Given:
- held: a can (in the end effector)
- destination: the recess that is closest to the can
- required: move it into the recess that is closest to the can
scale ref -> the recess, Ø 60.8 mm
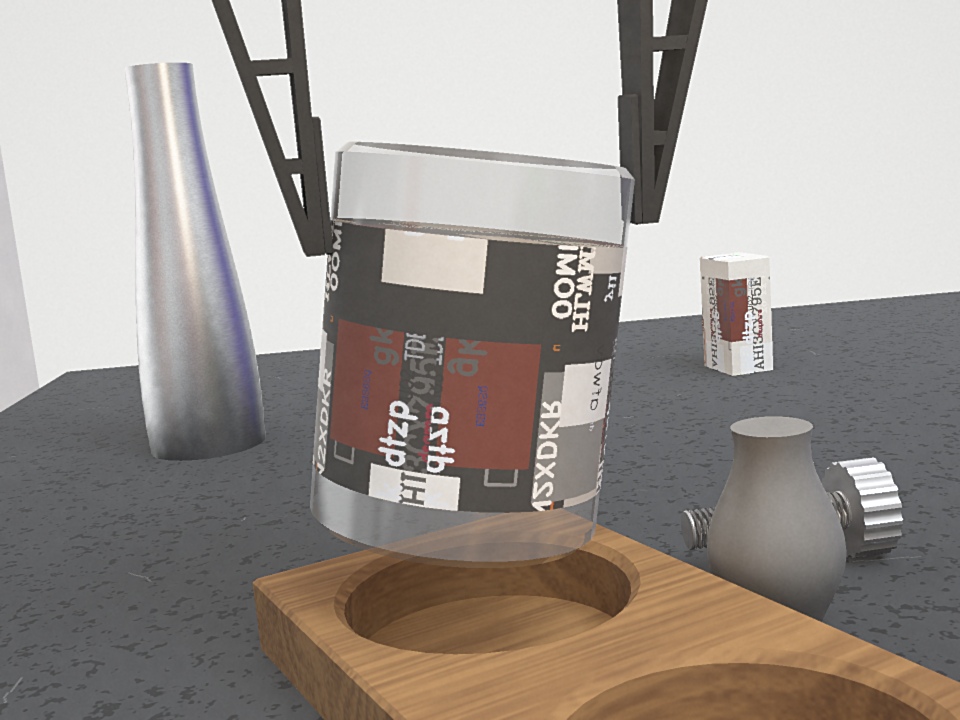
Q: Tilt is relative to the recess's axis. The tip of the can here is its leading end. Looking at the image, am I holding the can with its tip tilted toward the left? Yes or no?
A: Yes
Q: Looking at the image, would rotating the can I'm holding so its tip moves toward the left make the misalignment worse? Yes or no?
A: Yes
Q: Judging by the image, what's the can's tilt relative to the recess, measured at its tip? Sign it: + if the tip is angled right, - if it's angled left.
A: -10°
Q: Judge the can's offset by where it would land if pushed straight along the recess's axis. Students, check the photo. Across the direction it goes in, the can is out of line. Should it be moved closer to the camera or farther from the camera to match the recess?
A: Farther
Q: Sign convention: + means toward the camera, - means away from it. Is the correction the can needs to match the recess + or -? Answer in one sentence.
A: The correction is -.
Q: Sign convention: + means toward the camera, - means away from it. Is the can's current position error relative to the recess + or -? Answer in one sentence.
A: The error is +.
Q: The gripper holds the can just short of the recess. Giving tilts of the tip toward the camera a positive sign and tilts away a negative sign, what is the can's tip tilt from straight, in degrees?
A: +2°
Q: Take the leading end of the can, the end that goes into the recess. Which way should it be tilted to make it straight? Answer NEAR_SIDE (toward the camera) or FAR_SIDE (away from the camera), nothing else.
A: FAR_SIDE
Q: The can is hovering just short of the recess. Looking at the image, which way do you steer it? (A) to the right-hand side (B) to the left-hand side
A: A
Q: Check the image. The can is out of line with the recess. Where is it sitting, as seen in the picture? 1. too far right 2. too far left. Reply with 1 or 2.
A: 2
